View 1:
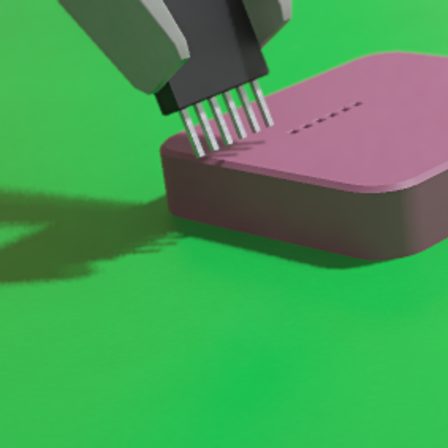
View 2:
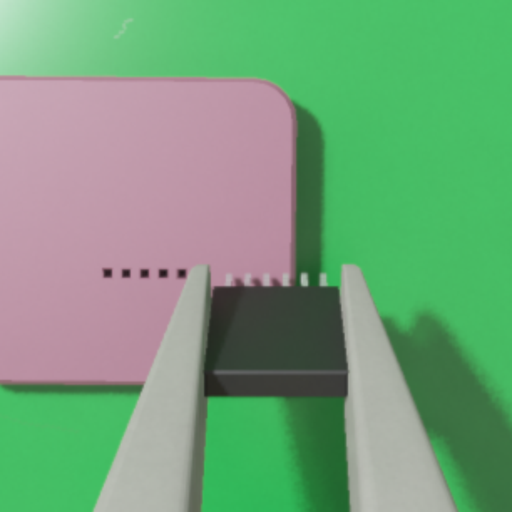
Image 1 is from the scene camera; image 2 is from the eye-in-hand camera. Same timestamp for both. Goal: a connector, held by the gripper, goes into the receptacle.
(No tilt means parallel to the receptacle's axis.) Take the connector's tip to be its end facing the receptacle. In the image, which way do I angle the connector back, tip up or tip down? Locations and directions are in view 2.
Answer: Tip down
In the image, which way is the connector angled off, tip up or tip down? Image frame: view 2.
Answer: Tip up
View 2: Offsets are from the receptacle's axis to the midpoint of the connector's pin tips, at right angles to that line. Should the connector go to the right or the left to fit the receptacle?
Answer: It should go to the left.
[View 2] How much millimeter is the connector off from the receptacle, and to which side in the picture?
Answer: 16.7 mm to the right
